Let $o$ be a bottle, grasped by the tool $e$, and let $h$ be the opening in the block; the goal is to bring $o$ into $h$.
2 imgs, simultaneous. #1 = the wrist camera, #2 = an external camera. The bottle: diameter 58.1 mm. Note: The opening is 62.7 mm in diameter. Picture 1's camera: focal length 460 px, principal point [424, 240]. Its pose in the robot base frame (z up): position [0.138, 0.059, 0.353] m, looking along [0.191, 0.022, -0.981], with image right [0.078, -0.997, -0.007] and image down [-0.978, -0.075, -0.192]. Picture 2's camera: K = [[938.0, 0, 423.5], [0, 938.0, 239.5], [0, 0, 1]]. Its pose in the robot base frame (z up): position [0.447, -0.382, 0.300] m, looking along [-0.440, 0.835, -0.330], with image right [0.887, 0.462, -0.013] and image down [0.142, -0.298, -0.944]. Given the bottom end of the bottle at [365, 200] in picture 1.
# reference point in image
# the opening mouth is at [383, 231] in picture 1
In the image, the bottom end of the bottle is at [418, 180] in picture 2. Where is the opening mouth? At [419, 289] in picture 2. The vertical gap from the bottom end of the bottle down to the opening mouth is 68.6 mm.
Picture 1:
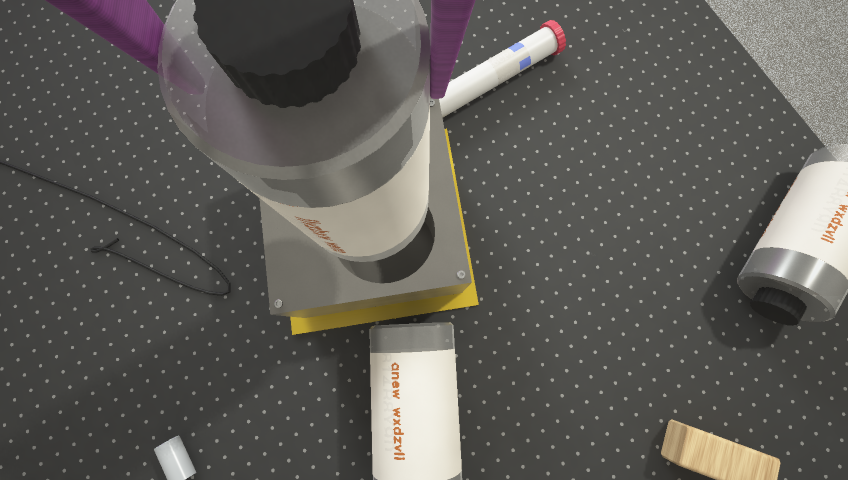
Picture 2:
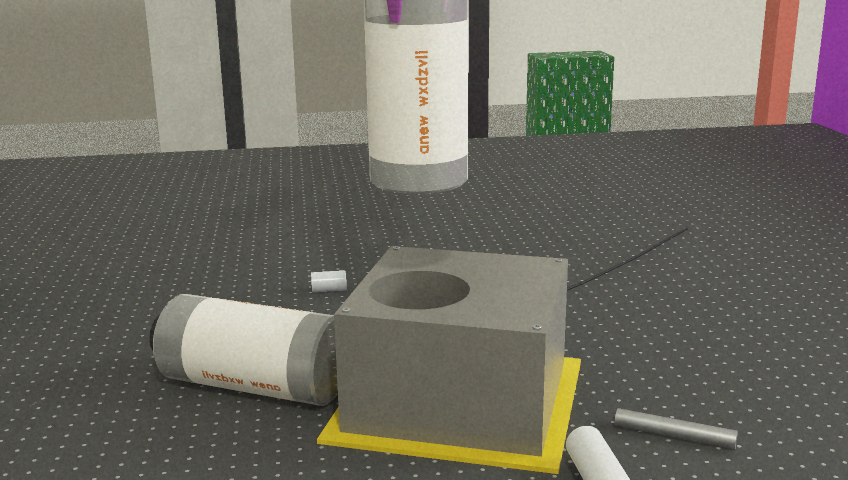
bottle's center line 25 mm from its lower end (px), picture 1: [357, 183]
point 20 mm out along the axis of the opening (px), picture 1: [380, 224]
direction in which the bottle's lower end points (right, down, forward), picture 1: [0.01, 0.19, 0.98]
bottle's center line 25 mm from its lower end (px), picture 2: [418, 139]
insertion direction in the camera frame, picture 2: [0.01, 0.94, 0.33]
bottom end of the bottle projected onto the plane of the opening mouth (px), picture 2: [420, 288]
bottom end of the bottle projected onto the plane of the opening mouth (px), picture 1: [380, 231]
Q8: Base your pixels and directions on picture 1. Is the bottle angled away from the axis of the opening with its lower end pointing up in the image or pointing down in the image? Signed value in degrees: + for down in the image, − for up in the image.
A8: 0
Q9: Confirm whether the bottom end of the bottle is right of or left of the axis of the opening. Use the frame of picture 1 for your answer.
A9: left
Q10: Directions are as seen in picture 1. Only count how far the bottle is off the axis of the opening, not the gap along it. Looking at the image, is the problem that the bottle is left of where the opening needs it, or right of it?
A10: It's left of it.
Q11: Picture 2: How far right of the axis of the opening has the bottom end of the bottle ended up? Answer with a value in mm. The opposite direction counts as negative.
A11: +0.9
